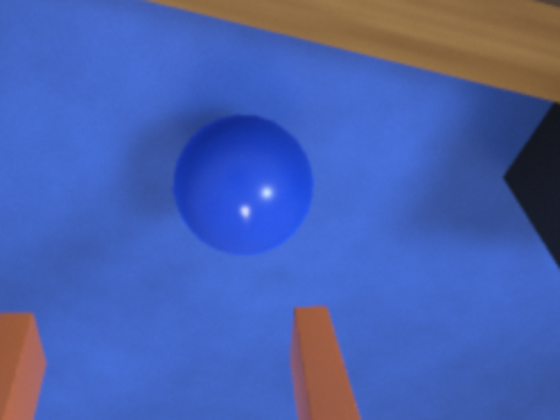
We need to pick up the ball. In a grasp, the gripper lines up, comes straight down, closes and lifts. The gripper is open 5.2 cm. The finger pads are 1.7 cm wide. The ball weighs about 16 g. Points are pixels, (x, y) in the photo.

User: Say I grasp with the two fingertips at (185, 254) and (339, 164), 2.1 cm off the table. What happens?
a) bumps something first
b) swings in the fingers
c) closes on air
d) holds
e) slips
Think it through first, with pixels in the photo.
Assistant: Way in: clear.
The fingers overlap it by 1.7 cm from their tips.
Width at the pads: 3.6 cm
Once gripped, the pads press on it about 15° from head-on.
Weight: about 16 g
Center of mass: (242, 184), 0.9 cm horizontally from the middle of where it's gripped
The pads can hold that.
Answer: d
